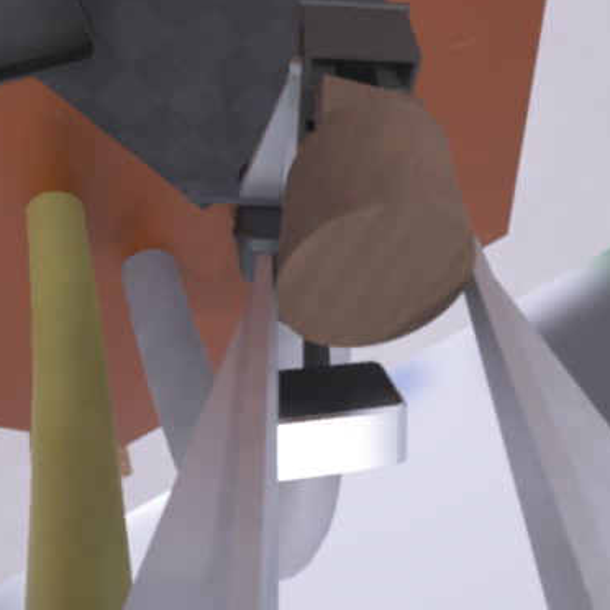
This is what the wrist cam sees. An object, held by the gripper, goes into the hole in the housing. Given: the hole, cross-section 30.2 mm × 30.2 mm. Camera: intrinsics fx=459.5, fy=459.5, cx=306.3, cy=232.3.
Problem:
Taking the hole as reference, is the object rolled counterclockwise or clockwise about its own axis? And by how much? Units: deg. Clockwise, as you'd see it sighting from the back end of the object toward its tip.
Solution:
clockwise, 11°
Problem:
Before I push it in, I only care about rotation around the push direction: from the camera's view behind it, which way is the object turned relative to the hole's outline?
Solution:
Clockwise
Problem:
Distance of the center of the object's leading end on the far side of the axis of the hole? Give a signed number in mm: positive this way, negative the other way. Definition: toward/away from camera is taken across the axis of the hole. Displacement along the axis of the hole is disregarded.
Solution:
2
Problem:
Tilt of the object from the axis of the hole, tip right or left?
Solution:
right
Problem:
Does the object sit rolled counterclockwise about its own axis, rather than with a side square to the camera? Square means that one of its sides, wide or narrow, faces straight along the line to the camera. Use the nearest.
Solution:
no
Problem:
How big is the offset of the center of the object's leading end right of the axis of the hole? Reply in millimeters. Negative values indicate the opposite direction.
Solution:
-1
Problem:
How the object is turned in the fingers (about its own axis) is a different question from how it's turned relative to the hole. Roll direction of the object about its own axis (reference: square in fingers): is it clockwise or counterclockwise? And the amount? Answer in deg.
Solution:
clockwise, 20°
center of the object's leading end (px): [356, 125]
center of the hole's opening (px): [355, 105]
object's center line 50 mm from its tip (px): [366, 254]
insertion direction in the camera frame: [-0.02, -0.77, 0.64]
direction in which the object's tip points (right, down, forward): [0.02, -0.76, 0.65]
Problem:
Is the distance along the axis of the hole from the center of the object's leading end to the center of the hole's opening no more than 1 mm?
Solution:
no
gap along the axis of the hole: 7 mm
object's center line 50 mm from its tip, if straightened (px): [375, 254]
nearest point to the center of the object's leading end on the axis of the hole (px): [357, 119]
